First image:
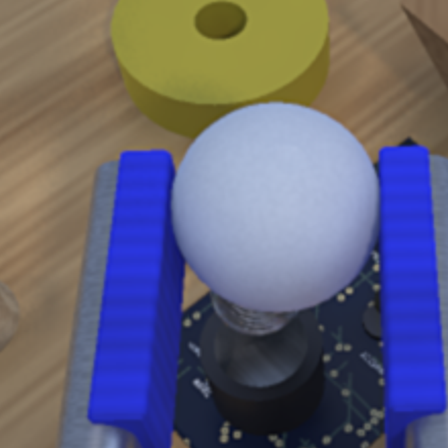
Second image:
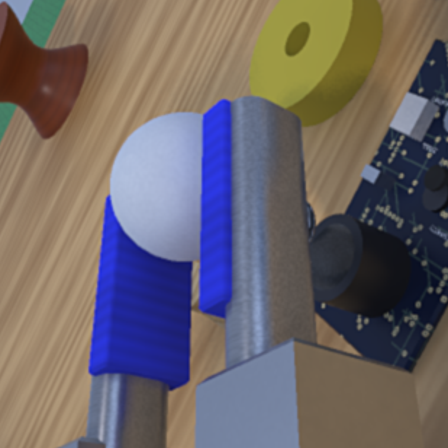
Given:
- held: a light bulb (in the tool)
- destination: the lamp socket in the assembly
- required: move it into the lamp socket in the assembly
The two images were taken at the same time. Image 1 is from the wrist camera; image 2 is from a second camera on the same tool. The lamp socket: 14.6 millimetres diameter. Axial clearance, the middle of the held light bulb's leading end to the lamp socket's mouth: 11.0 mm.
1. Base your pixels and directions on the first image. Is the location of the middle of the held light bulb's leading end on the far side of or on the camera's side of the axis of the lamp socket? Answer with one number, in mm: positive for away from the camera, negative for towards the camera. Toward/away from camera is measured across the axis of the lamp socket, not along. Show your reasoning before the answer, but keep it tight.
The first image: leading end at (256, 292), lamp socket at (261, 343)
The second image: leading end at (290, 228), lamp socket at (329, 256)
Let g be the gap along the axis, d the offset away from the first image's camera, and s the offset to the right in the first image
s ≈ 0.7 mm
In the first image it looks 7.5 mm out along the axis: 0.44 g + 0.9 d = 7.5
In the second image it looks 9.6 mm out along the axis: 0.77 g + 0.48 d - 0.43 s = 9.6
Solving: g = 11.0 mm, d = 2.9 mm
So: 2.9
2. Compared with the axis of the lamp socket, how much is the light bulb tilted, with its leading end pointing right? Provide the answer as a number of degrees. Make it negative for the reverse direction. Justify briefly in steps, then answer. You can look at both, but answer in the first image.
Leading end at (256, 292)
30 mm back along its center line: (277, 207)
If it were straight, that would be at (235, 177)
The difference has a component of 35.9 px right
At about 8.14 px/mm, that's 35.9 / 8.14 = 4.4 mm
Its back end leans asin(4.4 / 30) = 8° that way, so its leading end points left
So: -8
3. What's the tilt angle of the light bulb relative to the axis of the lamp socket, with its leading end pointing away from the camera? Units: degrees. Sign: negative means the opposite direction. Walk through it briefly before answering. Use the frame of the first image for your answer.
Leading end at (256, 292)
30 mm back along its center line: (277, 207)
If it were straight, that would be at (235, 177)
The difference has a component of 33.4 px towards the camera
At about 6.65 px/mm, that's 33.4 / 6.65 = 5.0 mm
Its back end leans asin(5.0 / 30) = 10° that way, so its leading end points away from the camera
So: 10
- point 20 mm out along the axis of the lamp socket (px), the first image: (249, 281)
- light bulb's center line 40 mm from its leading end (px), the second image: (141, 169)
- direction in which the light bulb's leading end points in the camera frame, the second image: [0.61, 0.27, 0.74]
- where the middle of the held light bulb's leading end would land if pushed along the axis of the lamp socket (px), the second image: (328, 243)
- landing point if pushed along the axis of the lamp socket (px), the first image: (262, 326)
